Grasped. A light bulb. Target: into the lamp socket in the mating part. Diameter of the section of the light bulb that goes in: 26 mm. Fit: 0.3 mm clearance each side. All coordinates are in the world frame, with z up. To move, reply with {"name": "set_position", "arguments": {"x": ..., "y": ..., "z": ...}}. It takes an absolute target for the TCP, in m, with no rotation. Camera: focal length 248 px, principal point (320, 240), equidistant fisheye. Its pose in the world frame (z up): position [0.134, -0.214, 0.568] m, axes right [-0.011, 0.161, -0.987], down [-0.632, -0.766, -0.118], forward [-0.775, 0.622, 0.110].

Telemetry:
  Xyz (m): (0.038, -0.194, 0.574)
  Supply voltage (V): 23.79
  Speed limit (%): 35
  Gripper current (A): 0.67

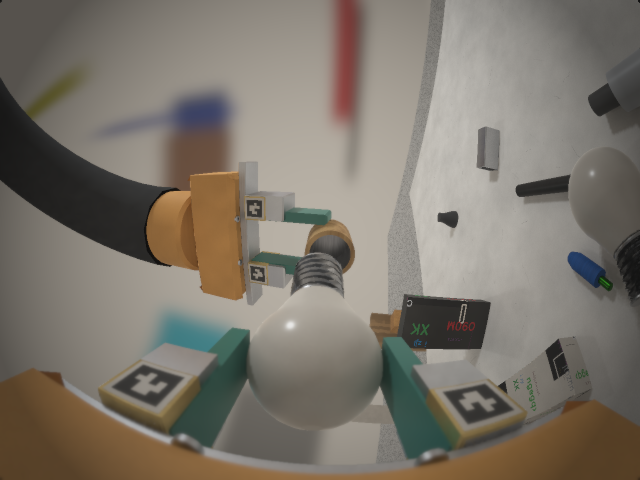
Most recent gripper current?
0.67 A
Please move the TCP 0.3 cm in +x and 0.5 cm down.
{"name": "set_position", "arguments": {"x": 0.041, "y": -0.194, "z": 0.569}}
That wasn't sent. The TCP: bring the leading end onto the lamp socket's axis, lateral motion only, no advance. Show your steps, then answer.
Now at (0.038, -0.194, 0.574)
Move by (-0.001, 0.000, -0.007)
x: 0.038 - 0.001 = 0.037
y: -0.194 + 0.000 = -0.194
z: 0.574 - 0.007 = 0.567
=> {"name": "set_position", "arguments": {"x": 0.037, "y": -0.194, "z": 0.567}}
